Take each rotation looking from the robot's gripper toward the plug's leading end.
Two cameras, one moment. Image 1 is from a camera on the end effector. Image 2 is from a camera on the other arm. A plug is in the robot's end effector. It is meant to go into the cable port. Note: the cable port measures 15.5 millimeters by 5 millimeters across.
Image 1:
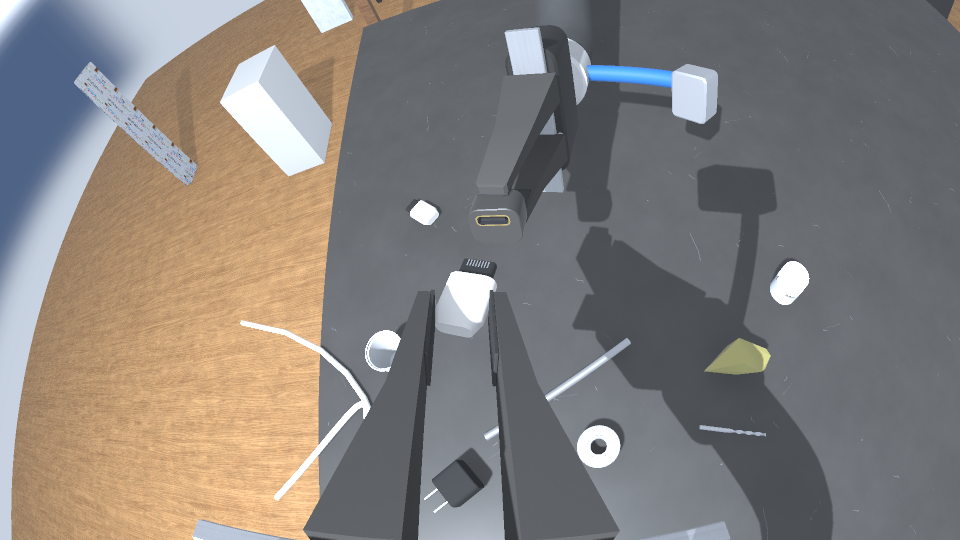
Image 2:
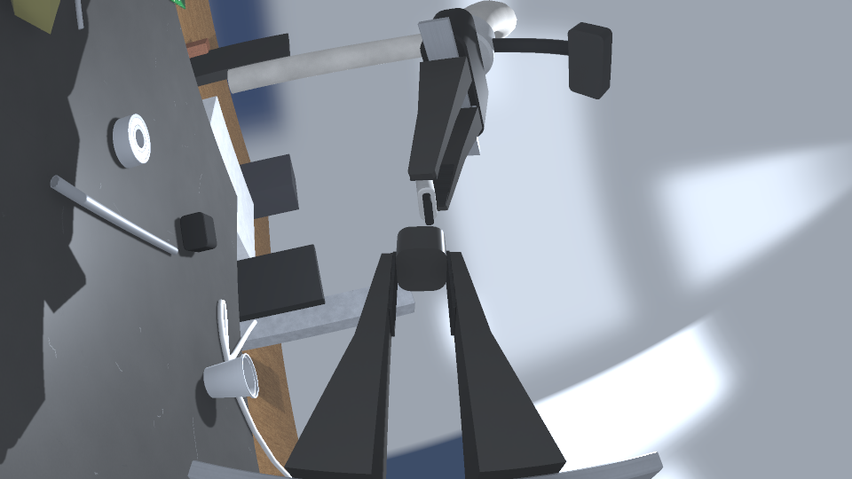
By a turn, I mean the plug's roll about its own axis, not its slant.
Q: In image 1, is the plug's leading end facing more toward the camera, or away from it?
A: away
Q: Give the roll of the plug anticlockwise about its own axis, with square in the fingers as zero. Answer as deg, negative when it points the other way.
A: 11
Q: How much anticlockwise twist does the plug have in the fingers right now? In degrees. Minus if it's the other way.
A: 11
